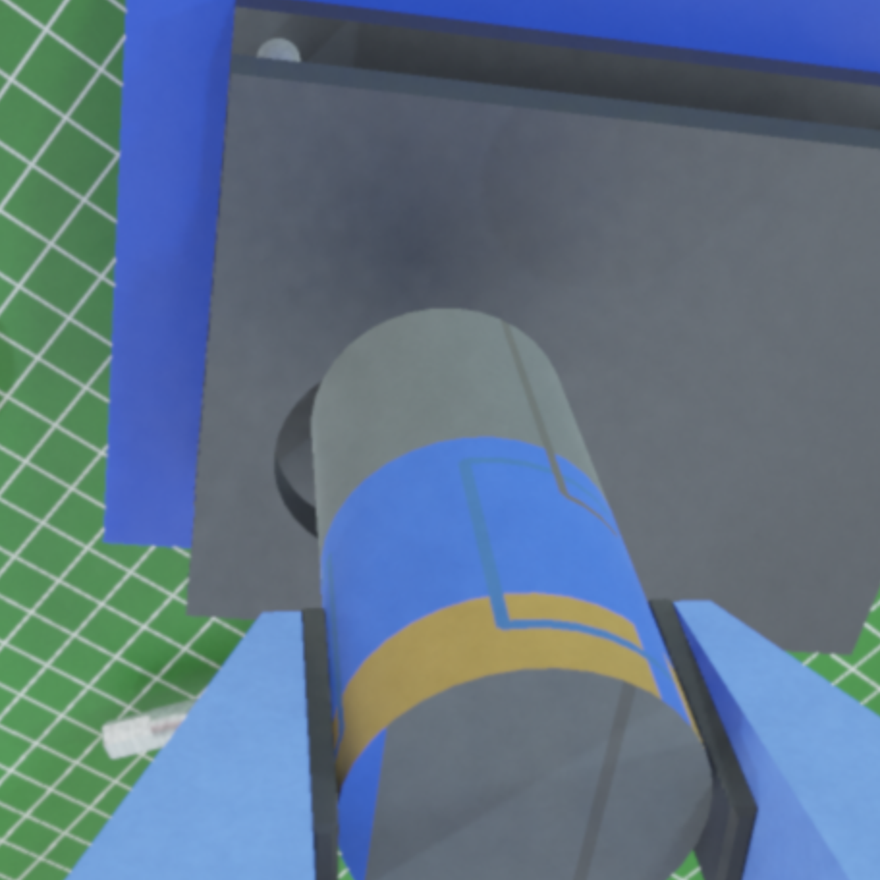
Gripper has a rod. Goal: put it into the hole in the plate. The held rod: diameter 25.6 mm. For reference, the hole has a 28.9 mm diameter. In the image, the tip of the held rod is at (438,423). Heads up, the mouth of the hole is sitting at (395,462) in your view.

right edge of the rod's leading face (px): (563,401)
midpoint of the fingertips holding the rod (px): (484,645)
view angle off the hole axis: 34°
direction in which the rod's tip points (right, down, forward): [-0.08, -0.51, 0.86]
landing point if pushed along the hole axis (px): (420,334)
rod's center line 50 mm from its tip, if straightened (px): (516,801)
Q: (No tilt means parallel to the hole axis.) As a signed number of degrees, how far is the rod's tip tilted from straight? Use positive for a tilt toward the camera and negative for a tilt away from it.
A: -2°
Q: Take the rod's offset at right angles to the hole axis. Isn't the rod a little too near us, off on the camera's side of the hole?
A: Yes
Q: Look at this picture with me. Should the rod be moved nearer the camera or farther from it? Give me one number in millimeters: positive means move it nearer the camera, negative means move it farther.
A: -16.6 mm
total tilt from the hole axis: 2°
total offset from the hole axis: 17.4 mm
